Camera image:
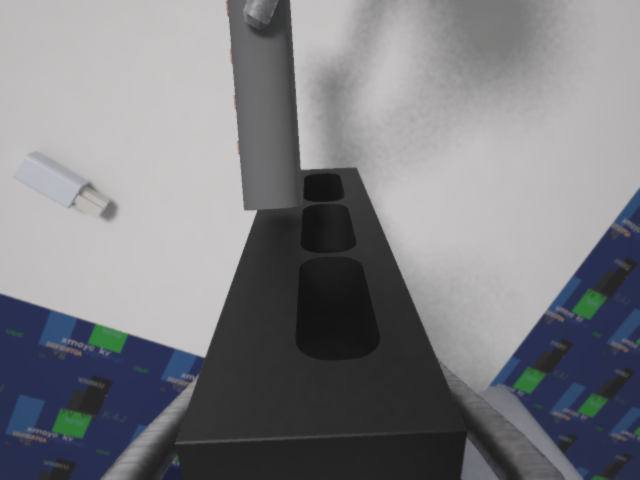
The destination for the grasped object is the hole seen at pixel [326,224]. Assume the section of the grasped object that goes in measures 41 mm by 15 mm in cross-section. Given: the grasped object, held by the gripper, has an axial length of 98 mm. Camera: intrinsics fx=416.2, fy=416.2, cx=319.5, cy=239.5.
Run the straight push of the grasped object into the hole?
No. Tilt the grasped object's tail end 18 deg towards the camera, pivoting on its tip. Shift the grasped object 15 mm right and 4 mm away from the camera. Then slide it straight in.
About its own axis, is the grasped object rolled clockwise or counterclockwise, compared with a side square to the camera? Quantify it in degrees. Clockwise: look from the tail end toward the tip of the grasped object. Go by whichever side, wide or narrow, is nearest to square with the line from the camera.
clockwise, 6 deg
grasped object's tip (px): (276, 207)
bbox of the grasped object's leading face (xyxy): [244, 204, 302, 210]
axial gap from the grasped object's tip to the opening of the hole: 8 mm
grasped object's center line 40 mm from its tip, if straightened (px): (264, 65)
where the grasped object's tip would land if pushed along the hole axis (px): (279, 232)
